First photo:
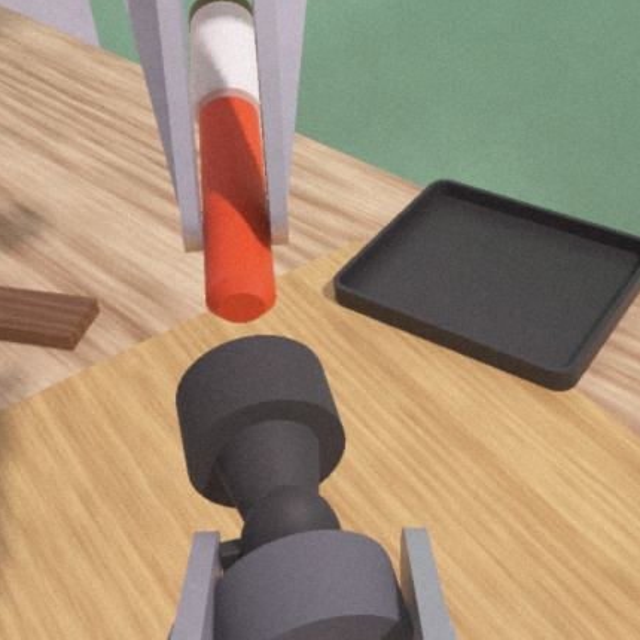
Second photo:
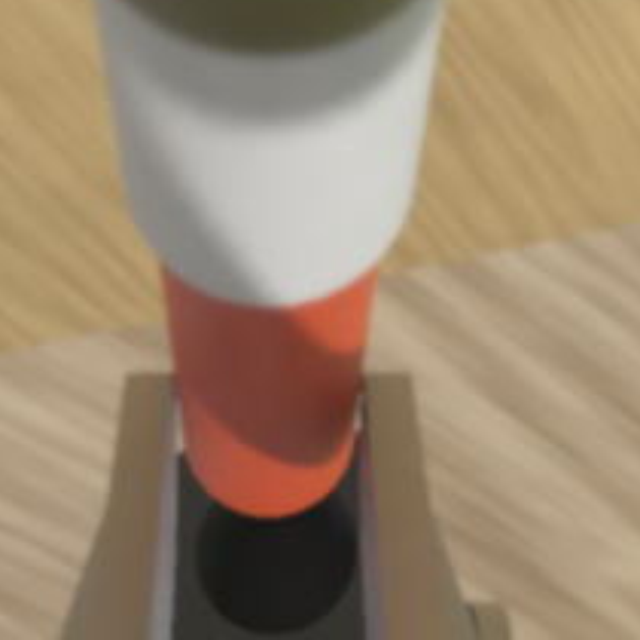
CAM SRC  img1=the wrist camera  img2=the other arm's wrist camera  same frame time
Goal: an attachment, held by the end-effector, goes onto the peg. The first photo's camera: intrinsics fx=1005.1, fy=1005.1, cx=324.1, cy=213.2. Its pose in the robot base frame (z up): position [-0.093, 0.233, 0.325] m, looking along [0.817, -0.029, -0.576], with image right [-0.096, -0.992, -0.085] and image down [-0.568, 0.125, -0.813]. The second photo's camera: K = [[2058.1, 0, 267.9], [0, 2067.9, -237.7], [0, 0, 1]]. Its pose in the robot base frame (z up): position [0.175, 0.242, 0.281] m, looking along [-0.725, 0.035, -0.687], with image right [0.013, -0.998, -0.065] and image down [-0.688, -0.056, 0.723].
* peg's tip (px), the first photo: (241, 308)
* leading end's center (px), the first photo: (250, 389)
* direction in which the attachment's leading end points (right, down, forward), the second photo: [-0.13, -0.65, -0.75]
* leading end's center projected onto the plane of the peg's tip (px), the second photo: (276, 491)
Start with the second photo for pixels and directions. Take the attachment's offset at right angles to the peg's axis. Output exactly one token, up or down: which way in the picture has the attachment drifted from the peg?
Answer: down
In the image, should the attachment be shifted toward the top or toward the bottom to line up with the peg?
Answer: Toward the top
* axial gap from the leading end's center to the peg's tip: 19 mm
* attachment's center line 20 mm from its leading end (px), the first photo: (277, 494)
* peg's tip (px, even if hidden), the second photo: (268, 433)
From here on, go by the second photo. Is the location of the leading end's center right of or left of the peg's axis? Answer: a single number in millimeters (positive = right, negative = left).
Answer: +1
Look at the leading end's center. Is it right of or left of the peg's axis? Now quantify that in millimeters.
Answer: right, 1 mm
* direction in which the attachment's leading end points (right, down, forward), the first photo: [-0.24, -0.59, 0.77]
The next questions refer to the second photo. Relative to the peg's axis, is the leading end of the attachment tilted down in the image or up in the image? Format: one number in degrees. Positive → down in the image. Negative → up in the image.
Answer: -9
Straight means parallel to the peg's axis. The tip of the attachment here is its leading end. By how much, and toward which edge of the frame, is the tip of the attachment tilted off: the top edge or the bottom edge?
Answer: 9° toward the top edge
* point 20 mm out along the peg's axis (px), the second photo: (268, 500)
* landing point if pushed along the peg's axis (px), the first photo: (243, 293)
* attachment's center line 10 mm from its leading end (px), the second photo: (292, 595)
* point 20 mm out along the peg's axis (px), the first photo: (248, 409)
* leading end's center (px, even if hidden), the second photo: (275, 549)
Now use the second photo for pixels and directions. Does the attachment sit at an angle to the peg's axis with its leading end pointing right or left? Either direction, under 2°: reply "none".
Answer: left
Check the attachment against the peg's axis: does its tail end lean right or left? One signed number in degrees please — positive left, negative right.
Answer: -8
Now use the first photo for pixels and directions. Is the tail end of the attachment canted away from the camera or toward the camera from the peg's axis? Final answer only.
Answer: toward
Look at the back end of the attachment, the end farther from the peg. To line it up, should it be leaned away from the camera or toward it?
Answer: Away
